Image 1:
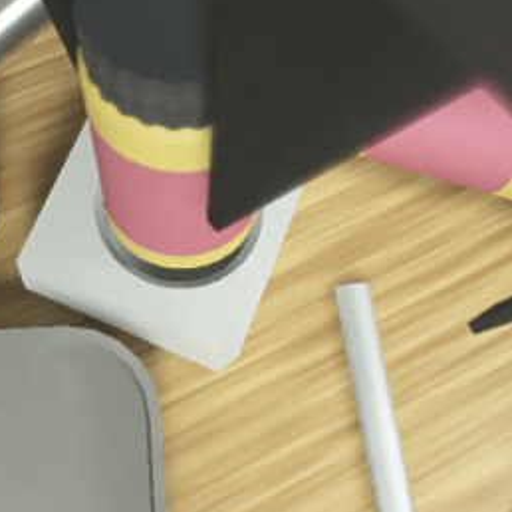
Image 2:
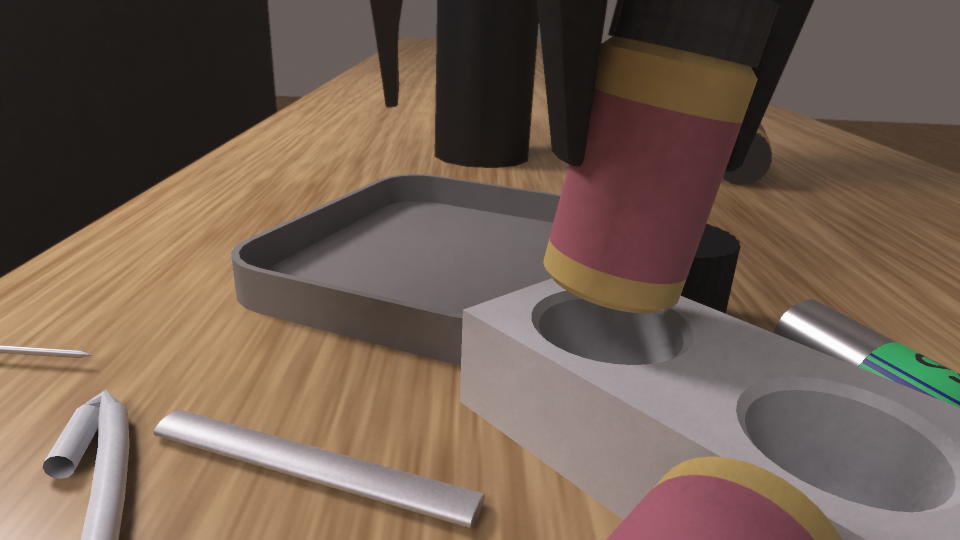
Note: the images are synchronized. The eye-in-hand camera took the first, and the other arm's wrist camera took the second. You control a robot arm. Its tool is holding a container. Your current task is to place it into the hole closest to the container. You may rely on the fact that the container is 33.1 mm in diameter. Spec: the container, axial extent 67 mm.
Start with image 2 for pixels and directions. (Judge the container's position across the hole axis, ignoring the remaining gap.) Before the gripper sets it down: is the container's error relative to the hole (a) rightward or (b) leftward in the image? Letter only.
b

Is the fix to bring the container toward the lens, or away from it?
Toward the lens, 1 mm.

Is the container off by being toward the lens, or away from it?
Away from the lens, 1 mm.

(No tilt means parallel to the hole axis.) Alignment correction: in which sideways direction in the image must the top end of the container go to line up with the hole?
Left

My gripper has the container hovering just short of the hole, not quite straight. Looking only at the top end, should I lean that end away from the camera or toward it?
Toward the camera.
